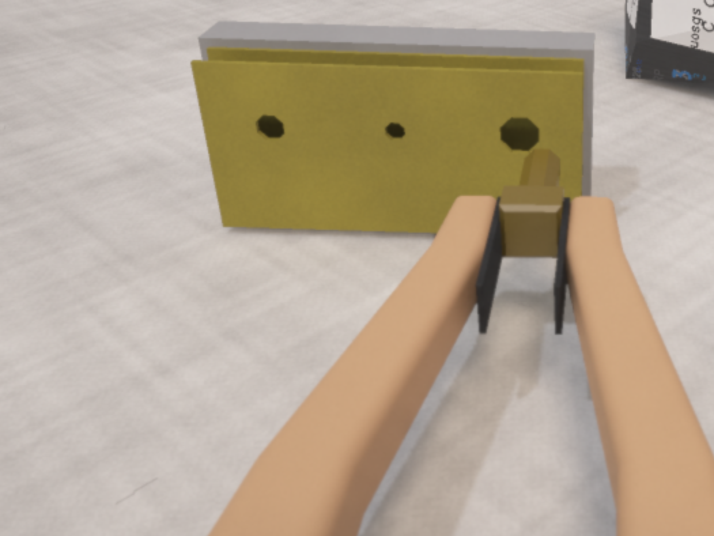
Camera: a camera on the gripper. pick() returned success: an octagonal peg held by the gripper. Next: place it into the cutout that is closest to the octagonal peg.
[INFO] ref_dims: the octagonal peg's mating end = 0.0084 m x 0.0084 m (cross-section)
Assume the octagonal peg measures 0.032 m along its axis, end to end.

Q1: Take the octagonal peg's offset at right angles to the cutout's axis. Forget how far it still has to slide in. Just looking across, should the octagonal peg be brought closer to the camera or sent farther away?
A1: closer
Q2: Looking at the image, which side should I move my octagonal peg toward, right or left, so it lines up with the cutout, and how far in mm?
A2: Left, 6.7 mm
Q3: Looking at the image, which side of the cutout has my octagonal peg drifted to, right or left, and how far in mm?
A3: Right, 6.7 mm
